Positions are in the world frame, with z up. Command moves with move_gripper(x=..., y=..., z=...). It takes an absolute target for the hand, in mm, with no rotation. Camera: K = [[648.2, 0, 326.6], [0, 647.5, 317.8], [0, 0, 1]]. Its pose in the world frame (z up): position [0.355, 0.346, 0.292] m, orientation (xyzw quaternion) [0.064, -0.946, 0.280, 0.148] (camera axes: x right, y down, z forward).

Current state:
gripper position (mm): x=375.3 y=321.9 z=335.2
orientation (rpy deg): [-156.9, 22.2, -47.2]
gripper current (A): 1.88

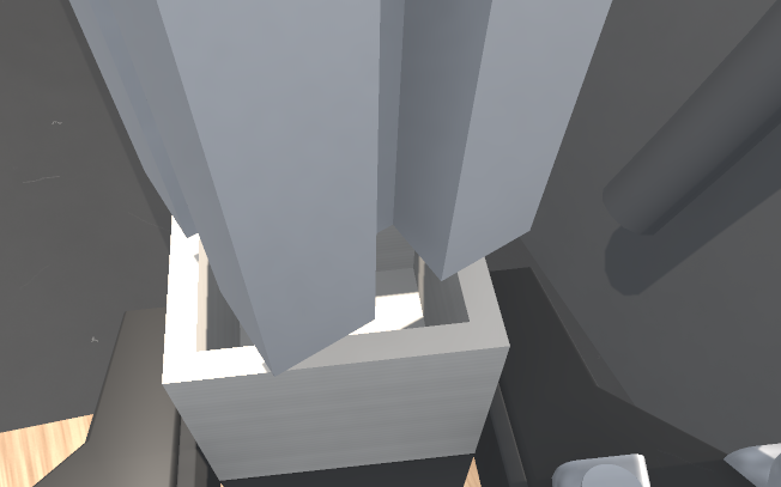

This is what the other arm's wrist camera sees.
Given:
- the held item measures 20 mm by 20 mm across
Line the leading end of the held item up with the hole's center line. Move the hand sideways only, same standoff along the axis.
move_gripper(x=376.4, y=318.2, z=334.7)
